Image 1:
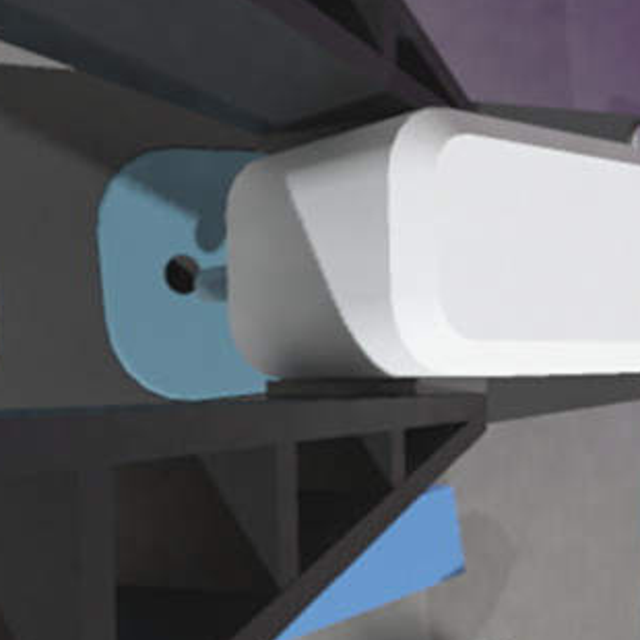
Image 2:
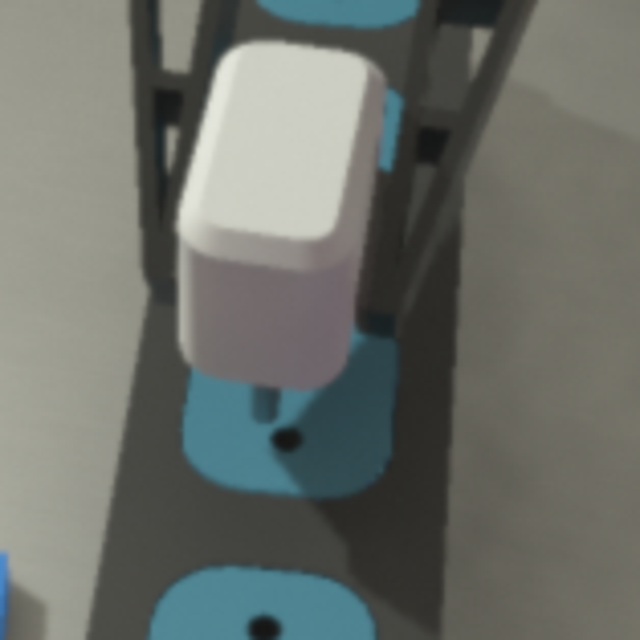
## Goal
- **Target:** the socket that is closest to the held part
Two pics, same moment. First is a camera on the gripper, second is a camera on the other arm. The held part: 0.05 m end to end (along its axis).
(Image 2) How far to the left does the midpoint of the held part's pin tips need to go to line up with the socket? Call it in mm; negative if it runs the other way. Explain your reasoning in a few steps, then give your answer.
Tip at (276, 365), socket at (292, 391)
Gap along the axis ≈ 5.8 mm
Pushed straight in, it lands at (274, 390)
Its miss has a component of 17.4 px to the left
Scale that way ≈ 6.46 px/mm
Offset = 17.4 / 6.46 = 2.7 mm
=> -2.7

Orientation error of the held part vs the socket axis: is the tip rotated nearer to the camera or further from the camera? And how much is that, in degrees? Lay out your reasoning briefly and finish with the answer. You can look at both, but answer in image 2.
If it were straight, the held part would be seen about 41° from end-on
It's seen about 37° from end-on
Its back end leans 41 - 37 = 4° nearer to the camera, so its tip points further from the camera
=> 4° further

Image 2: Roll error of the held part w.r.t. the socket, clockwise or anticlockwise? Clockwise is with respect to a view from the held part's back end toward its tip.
Clockwise
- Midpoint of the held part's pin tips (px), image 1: (273, 289)
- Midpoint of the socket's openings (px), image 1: (249, 272)
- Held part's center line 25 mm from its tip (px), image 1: (399, 271)
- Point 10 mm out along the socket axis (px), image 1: (288, 264)
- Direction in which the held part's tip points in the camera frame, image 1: [-0.67, 0.02, 0.74]
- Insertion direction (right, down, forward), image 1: [-0.62, 0.02, 0.78]
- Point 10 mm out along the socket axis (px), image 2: (294, 348)
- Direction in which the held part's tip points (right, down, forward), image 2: [-0.02, 0.59, 0.81]
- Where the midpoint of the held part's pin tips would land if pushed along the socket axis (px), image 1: (251, 292)

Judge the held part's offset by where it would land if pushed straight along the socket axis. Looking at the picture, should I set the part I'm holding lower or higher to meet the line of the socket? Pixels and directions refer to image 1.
higher

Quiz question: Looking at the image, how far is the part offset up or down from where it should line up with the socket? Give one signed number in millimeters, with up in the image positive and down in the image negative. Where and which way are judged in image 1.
-2.7 mm
